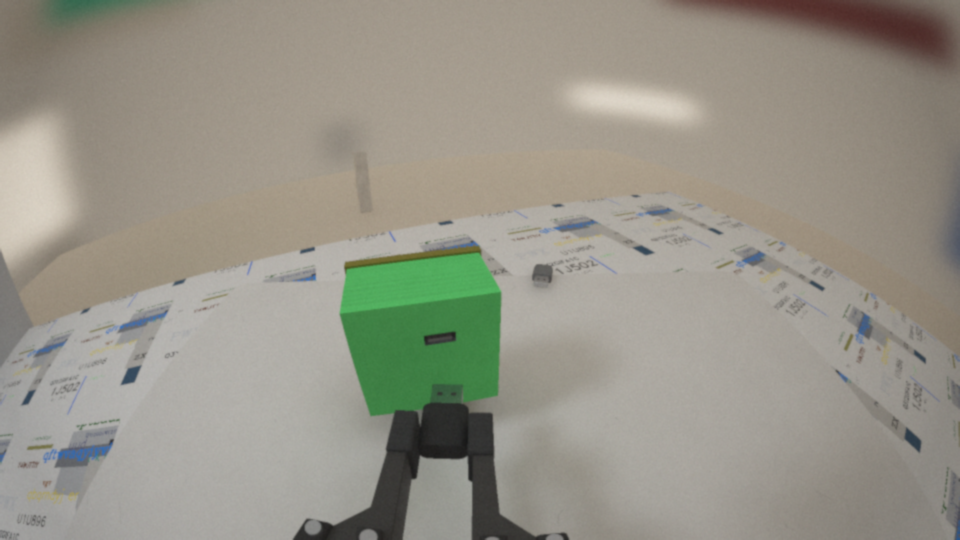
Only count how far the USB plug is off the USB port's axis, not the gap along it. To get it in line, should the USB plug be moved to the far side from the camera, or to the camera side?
To the camera side, 18 mm.

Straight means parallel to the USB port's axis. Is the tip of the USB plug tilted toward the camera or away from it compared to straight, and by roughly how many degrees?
Away from the camera, 5°

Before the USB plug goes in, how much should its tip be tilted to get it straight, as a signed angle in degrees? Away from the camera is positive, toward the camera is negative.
-5°

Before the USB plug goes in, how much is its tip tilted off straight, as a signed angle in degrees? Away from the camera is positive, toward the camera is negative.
+5°

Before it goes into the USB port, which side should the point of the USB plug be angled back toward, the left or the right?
It should be angled back toward the left.

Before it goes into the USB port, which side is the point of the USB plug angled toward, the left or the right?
It's angled toward the right.

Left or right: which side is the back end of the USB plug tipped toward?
Left
